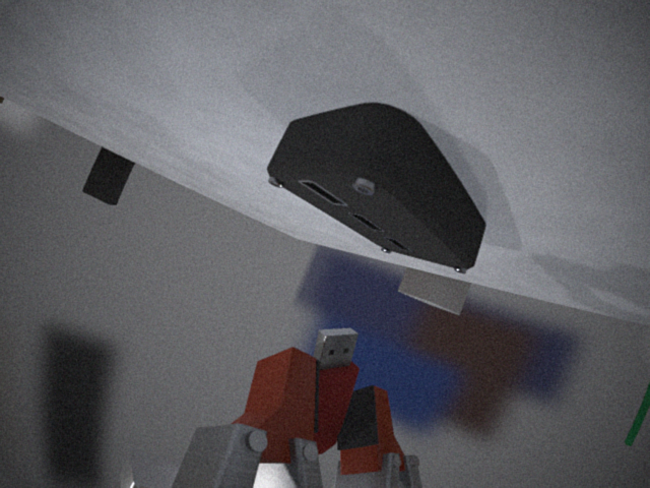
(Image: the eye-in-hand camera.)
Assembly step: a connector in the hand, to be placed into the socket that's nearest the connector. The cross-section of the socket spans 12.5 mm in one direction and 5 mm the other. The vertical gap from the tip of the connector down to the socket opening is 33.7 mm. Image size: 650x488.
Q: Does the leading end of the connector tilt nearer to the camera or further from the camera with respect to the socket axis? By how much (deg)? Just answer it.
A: Nearer, 13°
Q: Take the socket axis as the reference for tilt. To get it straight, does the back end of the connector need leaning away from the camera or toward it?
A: Toward the camera
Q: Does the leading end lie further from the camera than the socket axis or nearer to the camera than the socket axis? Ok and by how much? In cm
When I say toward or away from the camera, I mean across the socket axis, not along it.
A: Further, 0.1 cm
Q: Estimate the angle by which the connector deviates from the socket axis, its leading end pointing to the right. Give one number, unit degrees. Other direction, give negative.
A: -9
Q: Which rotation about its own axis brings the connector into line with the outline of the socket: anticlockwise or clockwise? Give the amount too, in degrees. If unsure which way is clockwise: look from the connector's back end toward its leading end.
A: Clockwise, 9°
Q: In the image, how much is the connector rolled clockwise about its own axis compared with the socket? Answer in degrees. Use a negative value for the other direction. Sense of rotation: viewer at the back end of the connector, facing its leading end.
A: -9
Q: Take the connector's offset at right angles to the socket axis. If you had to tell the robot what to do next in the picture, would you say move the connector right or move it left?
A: I'd say move it left.
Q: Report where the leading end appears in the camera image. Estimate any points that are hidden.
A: [339, 331]
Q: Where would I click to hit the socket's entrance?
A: [367, 222]
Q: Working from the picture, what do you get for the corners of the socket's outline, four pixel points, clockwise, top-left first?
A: [348, 213], [360, 215], [384, 231], [372, 229]
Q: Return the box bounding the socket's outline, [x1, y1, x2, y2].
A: [348, 213, 384, 231]
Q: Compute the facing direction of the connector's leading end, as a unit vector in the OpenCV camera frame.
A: [0.20, -0.97, -0.10]
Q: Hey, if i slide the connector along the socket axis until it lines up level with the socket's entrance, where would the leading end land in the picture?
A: [380, 229]
